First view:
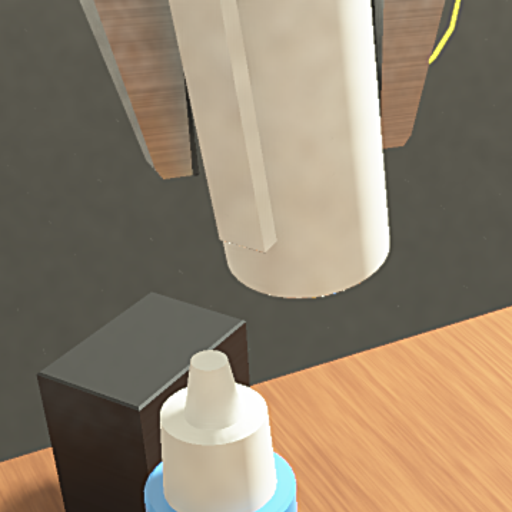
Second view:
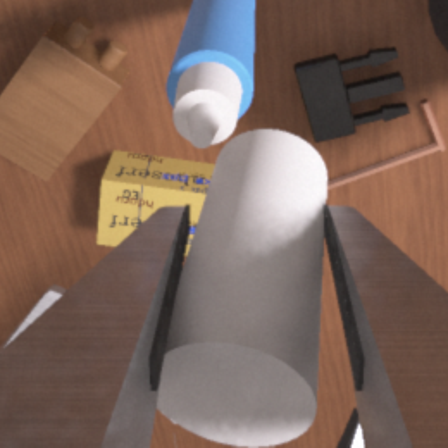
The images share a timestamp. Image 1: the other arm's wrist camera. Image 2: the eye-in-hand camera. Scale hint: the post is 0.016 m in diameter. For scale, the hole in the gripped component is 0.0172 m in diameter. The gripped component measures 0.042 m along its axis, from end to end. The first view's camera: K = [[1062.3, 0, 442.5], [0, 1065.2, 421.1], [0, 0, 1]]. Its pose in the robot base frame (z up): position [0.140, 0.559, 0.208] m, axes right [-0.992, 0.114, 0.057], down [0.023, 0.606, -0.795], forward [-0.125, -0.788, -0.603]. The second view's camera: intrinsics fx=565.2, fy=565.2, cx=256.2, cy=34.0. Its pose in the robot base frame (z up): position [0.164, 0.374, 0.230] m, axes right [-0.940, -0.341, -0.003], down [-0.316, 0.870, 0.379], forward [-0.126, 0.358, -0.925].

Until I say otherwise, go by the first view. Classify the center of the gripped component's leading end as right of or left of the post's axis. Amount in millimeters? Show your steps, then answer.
Leading end at (308, 249), post at (209, 360)
Gap along the axis ≈ 13.3 mm
Pushed straight on, it lands at (310, 335)
Its miss has a component of 102.3 px right
Scale that way ≈ 7.52 px/mm
Offset = 102.3 / 7.52 = 13.6 mm
=> right, 13.6 mm
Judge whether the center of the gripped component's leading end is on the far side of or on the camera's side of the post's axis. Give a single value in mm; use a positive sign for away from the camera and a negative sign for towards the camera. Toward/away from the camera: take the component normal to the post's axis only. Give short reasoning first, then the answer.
The first view: leading end at (308, 249), post at (209, 360)
The second view: leading end at (270, 173), post at (201, 138)
Let g be the gap along the axis, d the offset away from the first view's camera, and s the offset to the right in the first view
s ≈ 13.6 mm
In the first view it looks 13.4 mm out along the axis: 0.83 g + 0.56 d - 0.03 s = 13.4
In the second view it looks 4.4 mm out along the axis: 0.55 g - 0.83 d + 0.1 s = 4.4
Solving: g = 13.2 mm, d = 5.1 mm
=> 5.1
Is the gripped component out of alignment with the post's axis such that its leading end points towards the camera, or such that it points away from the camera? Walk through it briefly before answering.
If it were straight, the gripped component would be seen about 62° from end-on
It's seen about 55° from end-on
Its tail end leans 62 - 55 = 7° towards the camera, so its leading end points away from the camera
=> away
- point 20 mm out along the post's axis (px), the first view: (196, 222)
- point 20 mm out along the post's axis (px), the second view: (190, 200)
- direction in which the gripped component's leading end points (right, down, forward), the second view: [0.14, -0.45, 0.88]
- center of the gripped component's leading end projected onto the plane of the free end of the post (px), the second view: (269, 135)
